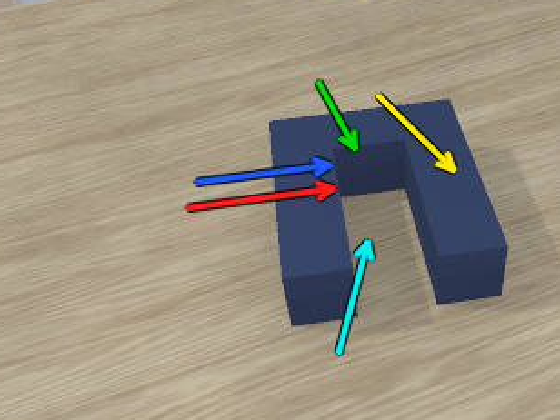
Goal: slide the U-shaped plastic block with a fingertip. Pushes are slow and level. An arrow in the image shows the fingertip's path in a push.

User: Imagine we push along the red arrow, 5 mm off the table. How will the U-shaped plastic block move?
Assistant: It slides, and turns clockwise by about 15° (seen from above).
